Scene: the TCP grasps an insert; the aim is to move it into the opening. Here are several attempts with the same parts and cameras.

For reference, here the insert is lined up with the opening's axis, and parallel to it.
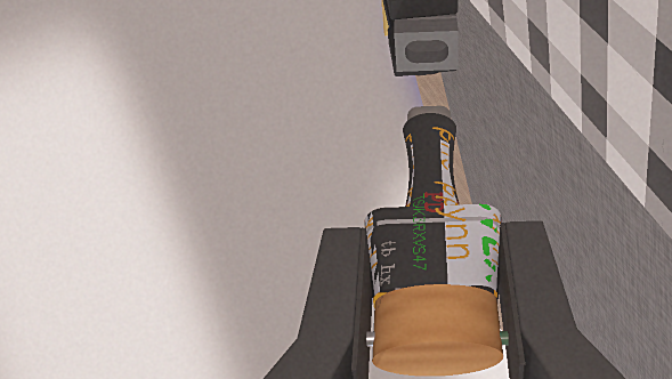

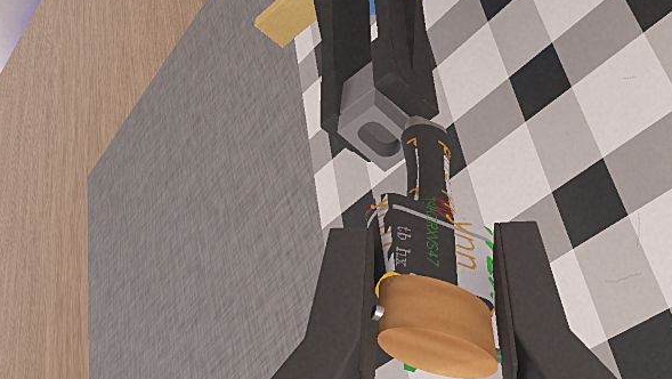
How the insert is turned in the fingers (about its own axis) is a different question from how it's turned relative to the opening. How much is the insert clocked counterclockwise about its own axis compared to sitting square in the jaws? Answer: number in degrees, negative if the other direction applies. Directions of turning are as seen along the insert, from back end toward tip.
-29

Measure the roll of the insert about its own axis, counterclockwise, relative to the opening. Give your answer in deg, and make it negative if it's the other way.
22
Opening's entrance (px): (379, 139)
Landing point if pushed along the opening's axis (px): (425, 128)
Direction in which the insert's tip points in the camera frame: [-0.03, -0.54, 0.84]

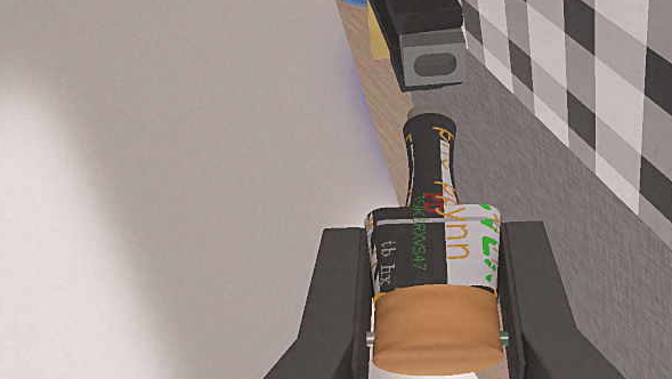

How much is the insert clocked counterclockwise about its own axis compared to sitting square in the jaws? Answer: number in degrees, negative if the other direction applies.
0

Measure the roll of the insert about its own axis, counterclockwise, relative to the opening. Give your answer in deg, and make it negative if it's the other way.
0
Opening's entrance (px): (435, 64)
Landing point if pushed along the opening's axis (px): (418, 57)
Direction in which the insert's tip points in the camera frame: [-0.02, -0.61, 0.79]

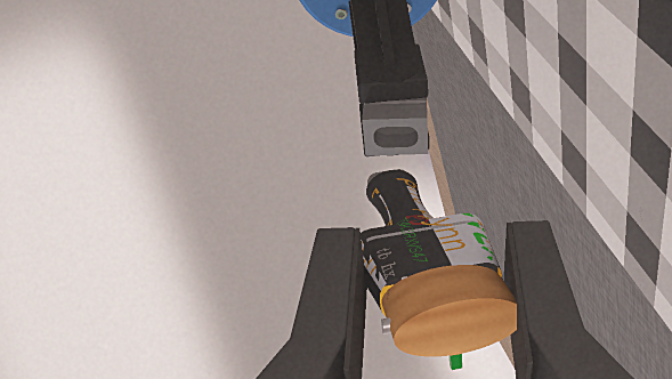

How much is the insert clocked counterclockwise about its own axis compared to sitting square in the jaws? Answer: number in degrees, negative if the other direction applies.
2

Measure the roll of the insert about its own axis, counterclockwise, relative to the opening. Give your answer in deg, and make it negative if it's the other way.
1
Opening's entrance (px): (395, 137)
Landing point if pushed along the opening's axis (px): (389, 137)
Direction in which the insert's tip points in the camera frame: [-0.22, -0.28, 0.93]

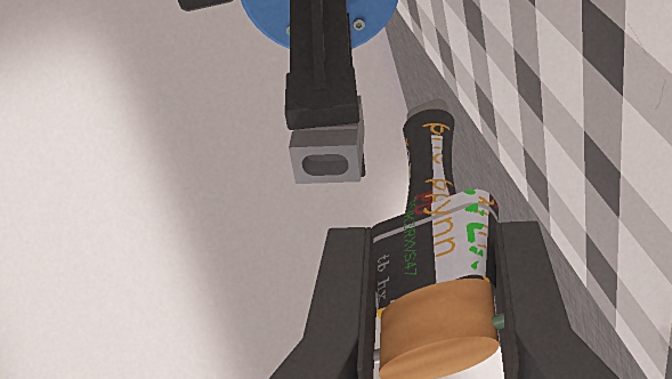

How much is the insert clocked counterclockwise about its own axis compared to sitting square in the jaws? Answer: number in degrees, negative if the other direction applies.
25

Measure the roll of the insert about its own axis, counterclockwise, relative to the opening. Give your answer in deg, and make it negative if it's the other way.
25
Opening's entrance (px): (325, 165)
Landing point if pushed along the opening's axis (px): (427, 106)
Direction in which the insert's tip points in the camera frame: [-0.02, -0.63, 0.78]

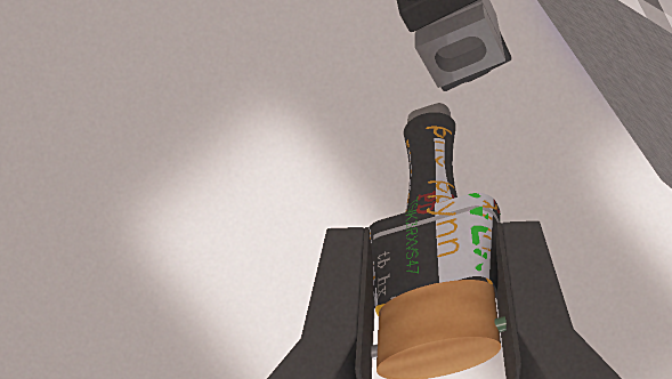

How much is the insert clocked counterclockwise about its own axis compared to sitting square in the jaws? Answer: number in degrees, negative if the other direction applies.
19

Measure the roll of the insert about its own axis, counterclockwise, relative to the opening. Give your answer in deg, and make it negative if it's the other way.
-5
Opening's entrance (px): (460, 54)
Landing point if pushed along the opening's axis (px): (429, 113)
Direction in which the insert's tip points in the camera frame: [-0.02, -0.61, 0.79]

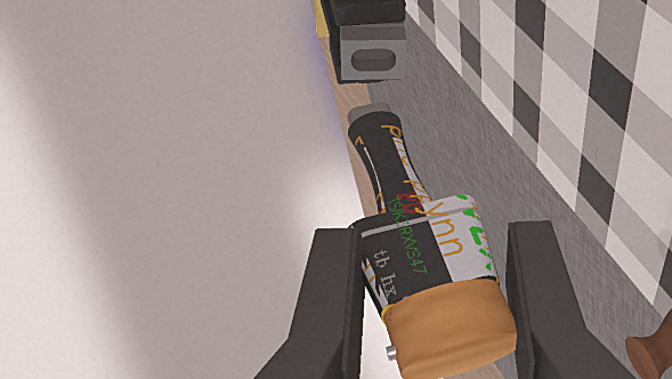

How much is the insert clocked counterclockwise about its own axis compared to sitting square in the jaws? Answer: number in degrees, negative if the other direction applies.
0

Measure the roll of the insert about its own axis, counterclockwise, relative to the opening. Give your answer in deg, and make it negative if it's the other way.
5
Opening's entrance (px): (373, 60)
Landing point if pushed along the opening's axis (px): (364, 56)
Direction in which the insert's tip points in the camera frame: [-0.29, -0.62, 0.73]

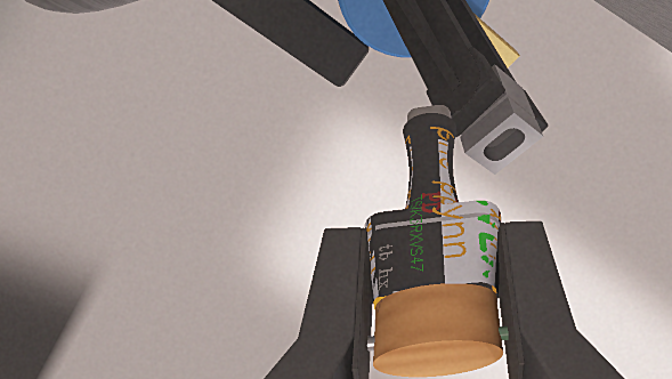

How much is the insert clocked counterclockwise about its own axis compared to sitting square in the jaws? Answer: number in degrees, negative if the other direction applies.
7

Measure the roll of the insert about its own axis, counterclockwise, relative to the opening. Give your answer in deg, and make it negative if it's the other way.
-36
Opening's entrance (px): (504, 144)
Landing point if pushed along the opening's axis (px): (426, 106)
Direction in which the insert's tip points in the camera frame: [-0.02, -0.61, 0.79]
